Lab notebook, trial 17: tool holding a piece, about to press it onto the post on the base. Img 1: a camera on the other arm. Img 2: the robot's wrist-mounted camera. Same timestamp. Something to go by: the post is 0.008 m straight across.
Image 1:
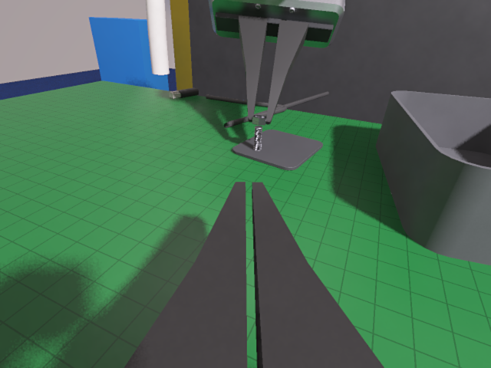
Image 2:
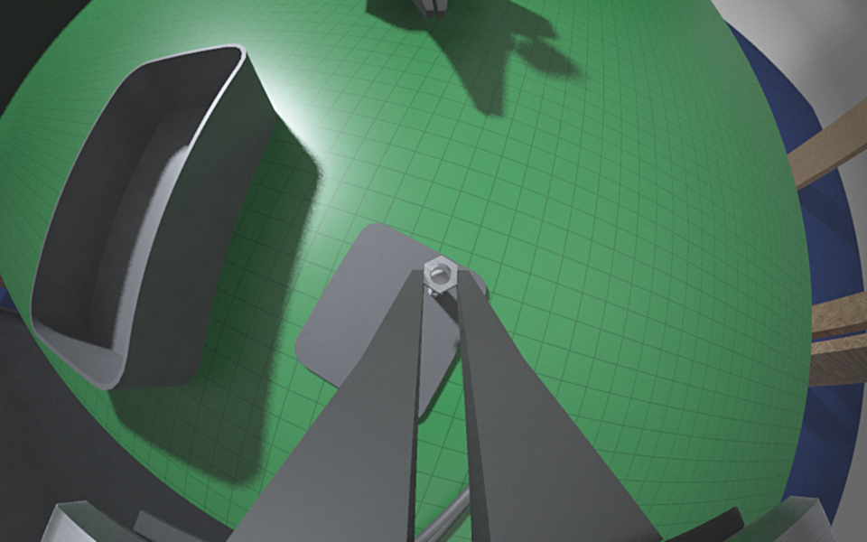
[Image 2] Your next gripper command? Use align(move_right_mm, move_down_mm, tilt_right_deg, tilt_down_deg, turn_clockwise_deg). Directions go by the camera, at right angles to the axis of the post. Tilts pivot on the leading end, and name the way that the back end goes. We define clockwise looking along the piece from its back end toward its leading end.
align(0.0, 0.0, 3, -4, 0)
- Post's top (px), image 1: (258, 126)
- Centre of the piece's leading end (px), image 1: (258, 123)
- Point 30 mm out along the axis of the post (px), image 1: (260, 95)
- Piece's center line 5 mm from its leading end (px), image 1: (259, 118)
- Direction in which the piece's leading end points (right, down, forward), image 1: [-0.10, 0.89, 0.44]
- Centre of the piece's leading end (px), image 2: (440, 276)
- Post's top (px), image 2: (439, 278)
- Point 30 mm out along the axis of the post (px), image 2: (446, 258)
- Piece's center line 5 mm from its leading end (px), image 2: (440, 274)
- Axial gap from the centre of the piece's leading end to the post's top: 3.1 mm
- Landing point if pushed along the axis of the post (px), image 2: (439, 278)
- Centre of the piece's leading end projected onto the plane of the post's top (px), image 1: (258, 126)

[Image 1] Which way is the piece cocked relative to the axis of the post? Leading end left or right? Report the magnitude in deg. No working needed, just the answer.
Left, 3 degrees
